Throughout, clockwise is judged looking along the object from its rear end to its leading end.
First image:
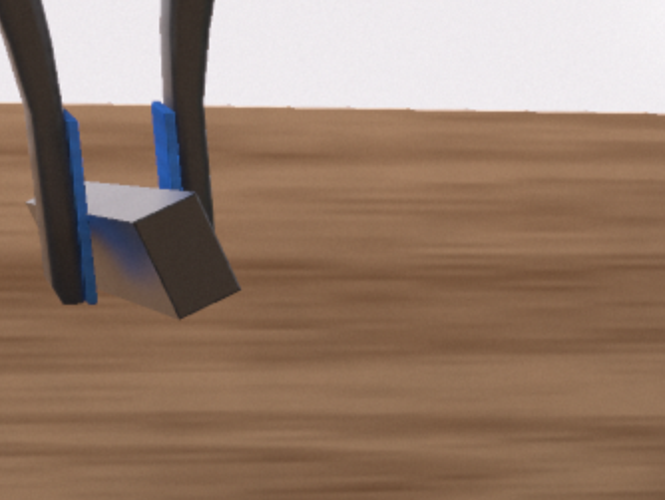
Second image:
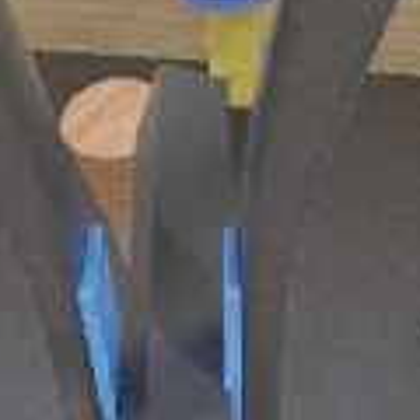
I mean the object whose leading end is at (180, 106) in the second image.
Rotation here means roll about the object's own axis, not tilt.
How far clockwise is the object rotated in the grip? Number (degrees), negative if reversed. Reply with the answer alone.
19

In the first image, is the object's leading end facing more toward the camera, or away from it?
Toward
